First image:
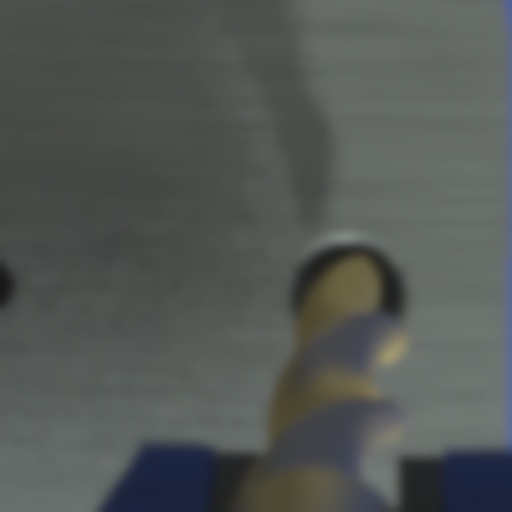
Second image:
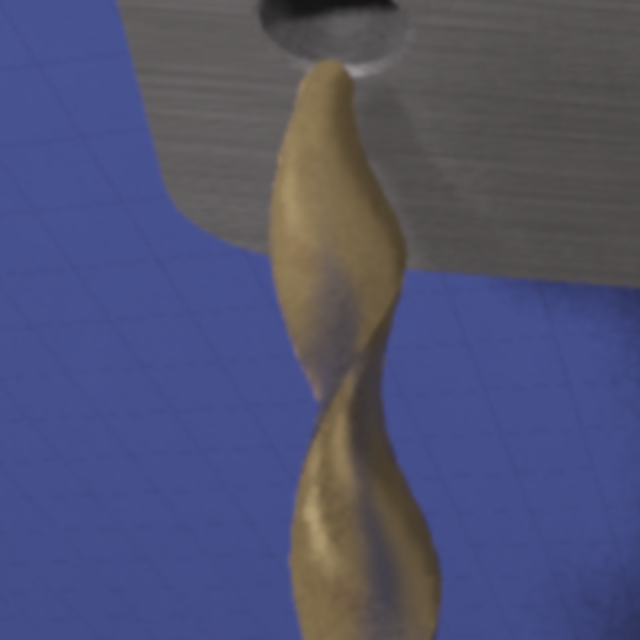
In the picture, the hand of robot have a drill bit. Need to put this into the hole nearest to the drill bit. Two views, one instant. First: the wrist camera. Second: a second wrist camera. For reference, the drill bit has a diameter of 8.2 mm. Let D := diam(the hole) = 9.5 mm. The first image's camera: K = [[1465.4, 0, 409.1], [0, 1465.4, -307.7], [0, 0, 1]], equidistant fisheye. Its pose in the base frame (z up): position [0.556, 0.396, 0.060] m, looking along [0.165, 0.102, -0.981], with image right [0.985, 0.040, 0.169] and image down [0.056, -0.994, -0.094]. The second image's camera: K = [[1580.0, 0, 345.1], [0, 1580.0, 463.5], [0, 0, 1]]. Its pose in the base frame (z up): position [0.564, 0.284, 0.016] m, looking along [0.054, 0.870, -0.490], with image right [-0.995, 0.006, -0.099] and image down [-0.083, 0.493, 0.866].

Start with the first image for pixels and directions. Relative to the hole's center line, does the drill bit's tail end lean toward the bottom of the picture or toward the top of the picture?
Down

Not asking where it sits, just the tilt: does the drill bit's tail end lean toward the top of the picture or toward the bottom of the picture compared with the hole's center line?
Down

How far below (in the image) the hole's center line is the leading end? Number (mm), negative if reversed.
0.0

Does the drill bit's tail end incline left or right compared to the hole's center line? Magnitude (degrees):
Left, 10°

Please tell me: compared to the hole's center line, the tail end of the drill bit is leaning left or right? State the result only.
Left
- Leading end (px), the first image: (356, 305)
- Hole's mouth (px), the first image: (348, 296)
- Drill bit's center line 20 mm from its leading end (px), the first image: (345, 370)
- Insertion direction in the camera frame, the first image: [-0.17, 0.26, 0.95]
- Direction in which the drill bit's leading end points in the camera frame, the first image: [0.00, 0.19, 0.98]
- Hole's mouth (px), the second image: (332, 29)
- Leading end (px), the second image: (325, 101)
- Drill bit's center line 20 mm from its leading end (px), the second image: (350, 386)
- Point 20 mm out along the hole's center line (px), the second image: (298, 314)
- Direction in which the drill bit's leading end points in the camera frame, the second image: [-0.08, -0.91, 0.41]
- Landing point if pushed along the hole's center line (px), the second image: (334, 29)
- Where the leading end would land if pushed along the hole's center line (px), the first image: (347, 296)
